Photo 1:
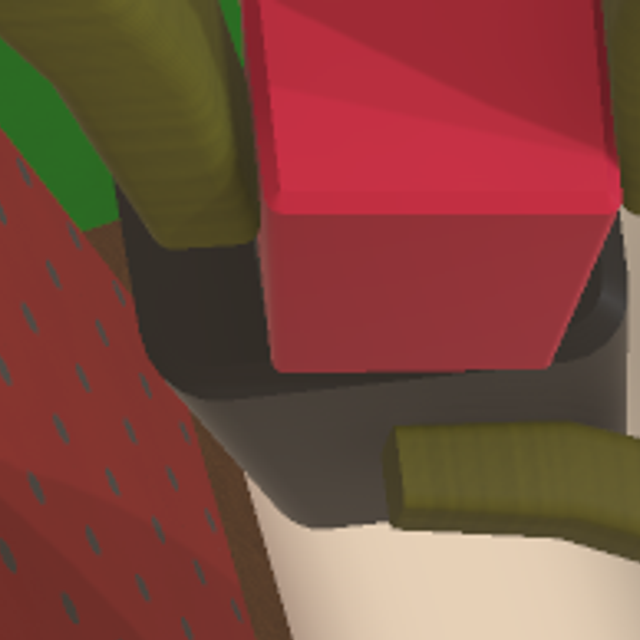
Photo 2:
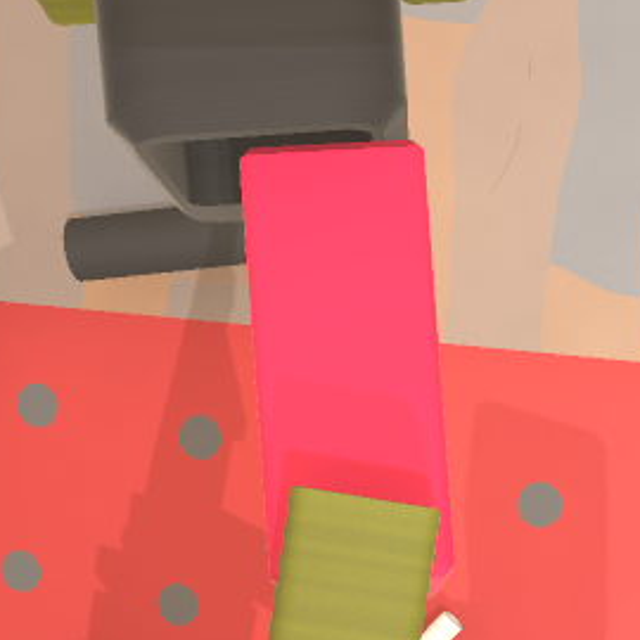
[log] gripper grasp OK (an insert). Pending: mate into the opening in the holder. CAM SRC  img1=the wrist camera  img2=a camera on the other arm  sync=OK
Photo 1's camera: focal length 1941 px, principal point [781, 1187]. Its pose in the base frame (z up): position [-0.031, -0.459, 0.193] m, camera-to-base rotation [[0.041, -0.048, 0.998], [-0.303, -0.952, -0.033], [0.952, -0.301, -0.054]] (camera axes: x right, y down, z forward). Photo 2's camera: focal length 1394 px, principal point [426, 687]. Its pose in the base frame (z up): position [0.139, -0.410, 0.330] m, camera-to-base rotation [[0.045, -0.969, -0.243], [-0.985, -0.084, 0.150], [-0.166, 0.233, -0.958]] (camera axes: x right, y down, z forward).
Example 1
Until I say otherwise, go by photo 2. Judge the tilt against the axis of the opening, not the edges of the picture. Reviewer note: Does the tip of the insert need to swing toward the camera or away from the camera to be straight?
The tip needs to swing 9° toward the camera.
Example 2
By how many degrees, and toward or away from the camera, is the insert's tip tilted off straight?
9 degrees, away from the camera.
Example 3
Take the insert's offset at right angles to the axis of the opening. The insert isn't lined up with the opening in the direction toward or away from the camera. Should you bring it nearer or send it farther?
Nearer
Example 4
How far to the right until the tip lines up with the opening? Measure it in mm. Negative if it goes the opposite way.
-6.3
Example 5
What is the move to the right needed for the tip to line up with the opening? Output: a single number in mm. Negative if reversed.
-6.3
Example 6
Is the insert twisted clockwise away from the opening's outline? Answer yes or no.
Yes
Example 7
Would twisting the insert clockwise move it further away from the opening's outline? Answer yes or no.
Yes
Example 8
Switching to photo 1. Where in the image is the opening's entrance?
[409, 208]
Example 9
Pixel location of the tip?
[404, 272]
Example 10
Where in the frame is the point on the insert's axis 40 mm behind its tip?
[432, 94]
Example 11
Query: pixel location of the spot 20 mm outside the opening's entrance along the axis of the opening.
[383, 124]
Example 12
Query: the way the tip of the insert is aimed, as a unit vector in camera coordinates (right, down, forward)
[-0.24, -0.13, 0.96]
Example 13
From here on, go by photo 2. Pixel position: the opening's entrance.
[272, 171]
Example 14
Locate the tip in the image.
[333, 189]
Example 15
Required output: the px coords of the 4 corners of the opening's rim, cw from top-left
[143, 144], [371, 127], [379, 193], [192, 207]
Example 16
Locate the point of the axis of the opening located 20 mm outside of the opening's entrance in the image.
[288, 363]
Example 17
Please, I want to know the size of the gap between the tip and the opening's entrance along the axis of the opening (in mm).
2.0 mm
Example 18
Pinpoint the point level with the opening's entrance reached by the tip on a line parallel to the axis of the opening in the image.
[332, 169]
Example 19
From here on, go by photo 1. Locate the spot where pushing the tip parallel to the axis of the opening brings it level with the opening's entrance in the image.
[406, 279]
